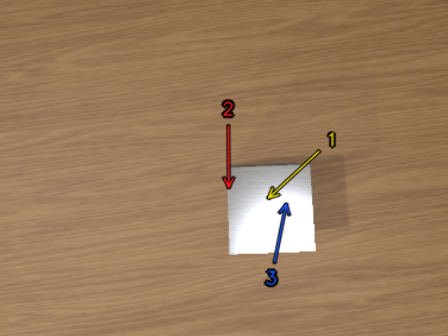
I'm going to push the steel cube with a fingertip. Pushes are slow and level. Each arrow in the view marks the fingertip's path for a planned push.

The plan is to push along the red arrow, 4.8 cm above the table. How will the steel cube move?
It slides, and turns counterclockwise by about 20° (seen from above).
